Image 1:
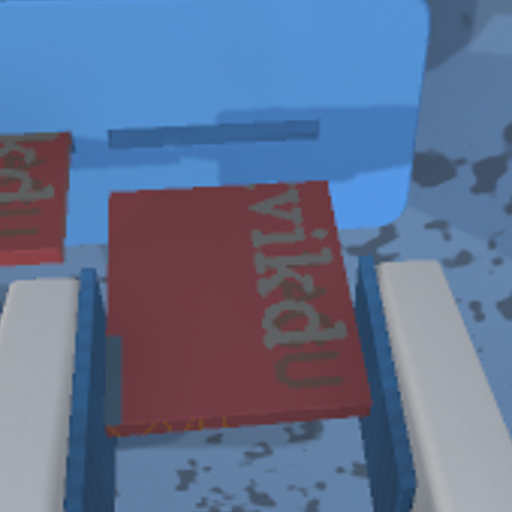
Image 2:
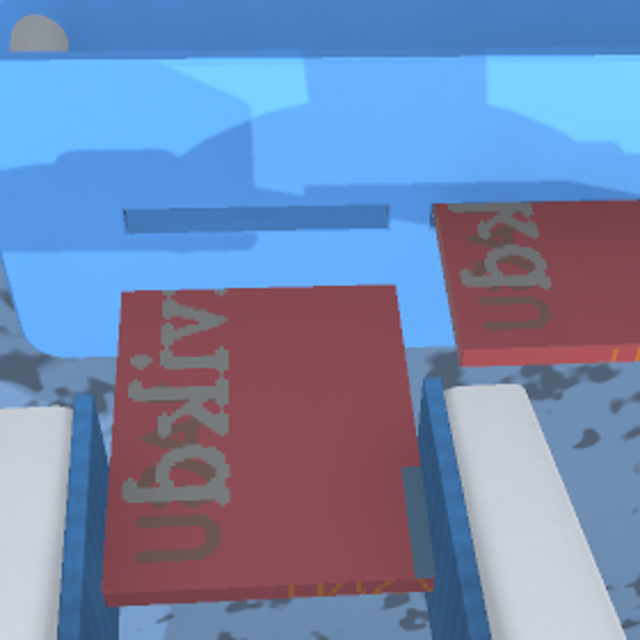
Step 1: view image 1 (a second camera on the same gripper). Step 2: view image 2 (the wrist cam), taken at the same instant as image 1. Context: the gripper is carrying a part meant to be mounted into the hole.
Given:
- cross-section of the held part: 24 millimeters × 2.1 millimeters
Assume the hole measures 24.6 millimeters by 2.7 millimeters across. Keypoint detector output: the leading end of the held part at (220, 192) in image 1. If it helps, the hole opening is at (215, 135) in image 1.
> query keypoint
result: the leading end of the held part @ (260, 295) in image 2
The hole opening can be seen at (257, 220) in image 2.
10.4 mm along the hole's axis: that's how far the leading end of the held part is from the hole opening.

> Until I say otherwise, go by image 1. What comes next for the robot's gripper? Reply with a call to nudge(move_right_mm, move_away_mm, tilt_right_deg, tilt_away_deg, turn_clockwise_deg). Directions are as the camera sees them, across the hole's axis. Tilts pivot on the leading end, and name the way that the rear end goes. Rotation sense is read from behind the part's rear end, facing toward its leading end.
nudge(0.0, 0.0, 0, 0, 0)
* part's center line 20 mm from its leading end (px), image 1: (232, 323)
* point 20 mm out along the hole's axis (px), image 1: (225, 251)
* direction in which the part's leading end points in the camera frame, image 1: [-0.13, -0.78, 0.61]
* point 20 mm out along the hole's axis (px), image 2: (263, 372)
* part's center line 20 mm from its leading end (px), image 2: (266, 466)
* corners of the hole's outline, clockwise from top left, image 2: (122, 211), (388, 206), (387, 229), (127, 235)
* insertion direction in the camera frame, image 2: [-0.09, -0.80, 0.59]
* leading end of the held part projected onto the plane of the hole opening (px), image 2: (257, 220)
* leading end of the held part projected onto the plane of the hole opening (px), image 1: (215, 135)
